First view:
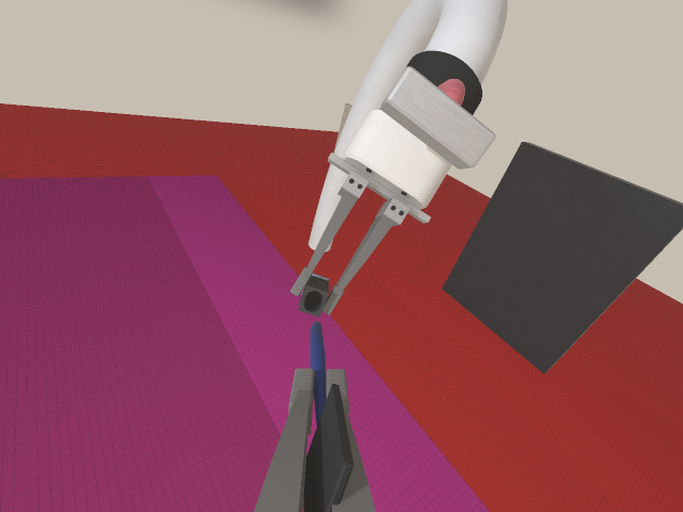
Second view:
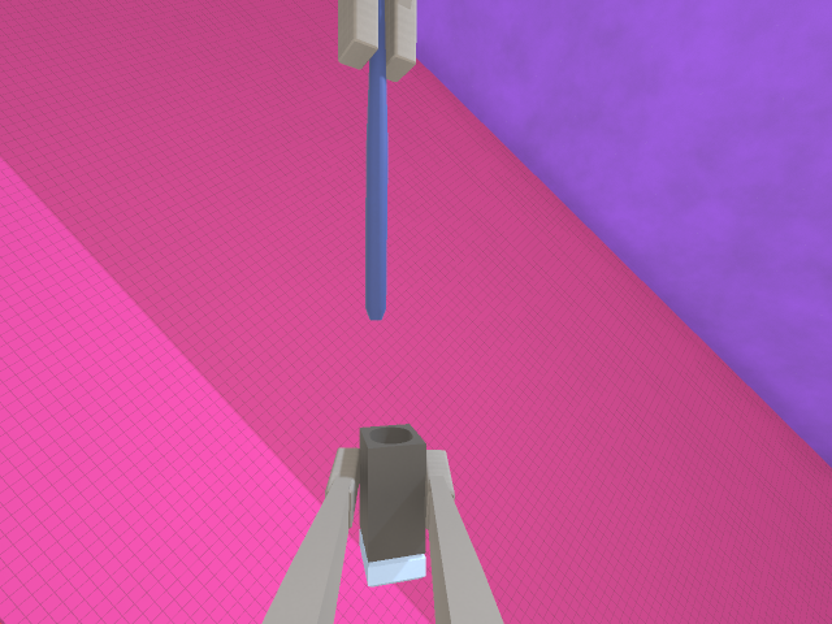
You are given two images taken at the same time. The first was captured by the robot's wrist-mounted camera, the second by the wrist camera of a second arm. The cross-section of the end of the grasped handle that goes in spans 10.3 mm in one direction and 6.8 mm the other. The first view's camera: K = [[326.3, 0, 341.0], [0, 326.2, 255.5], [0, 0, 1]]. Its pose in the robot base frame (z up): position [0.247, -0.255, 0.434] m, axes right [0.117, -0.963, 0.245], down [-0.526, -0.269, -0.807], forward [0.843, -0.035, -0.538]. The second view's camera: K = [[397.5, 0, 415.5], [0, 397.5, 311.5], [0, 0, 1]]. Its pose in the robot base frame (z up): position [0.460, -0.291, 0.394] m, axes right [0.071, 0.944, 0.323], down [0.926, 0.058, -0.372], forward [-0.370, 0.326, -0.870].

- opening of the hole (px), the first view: (313,301)
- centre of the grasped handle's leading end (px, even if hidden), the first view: (315,327)
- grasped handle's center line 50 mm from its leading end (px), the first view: (317,354)
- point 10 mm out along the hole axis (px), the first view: (312,305)
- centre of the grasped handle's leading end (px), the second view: (375,319)
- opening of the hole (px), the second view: (390,435)
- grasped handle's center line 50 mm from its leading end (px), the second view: (376,171)
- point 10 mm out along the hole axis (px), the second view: (390,406)
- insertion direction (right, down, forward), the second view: [0.00, 1.00, 0.01]
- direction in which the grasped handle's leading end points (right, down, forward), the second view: [-0.02, 0.99, 0.13]
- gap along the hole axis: 40.0 mm
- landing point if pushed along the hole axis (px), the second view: (375,432)
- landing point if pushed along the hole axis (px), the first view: (317,307)
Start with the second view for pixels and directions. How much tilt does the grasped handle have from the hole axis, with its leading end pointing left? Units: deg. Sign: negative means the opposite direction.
1
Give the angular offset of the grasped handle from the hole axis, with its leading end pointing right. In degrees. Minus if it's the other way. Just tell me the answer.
-1
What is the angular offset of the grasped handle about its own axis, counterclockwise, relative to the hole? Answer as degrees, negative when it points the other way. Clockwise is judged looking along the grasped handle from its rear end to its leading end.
0
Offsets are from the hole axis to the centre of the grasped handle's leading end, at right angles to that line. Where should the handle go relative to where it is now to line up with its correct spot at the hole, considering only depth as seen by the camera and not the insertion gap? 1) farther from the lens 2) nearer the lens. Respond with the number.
2
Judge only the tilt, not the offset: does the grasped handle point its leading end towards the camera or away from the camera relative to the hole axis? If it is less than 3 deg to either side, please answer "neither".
away
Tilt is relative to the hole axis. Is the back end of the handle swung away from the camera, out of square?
No
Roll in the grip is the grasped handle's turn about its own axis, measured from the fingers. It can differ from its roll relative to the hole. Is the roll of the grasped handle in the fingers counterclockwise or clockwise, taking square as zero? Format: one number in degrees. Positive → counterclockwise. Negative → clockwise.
-17
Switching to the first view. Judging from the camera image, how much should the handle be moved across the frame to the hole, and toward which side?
3.9 mm toward the left
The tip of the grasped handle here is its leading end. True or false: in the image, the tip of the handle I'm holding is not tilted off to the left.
False
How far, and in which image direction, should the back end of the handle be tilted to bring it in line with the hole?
2° to the left
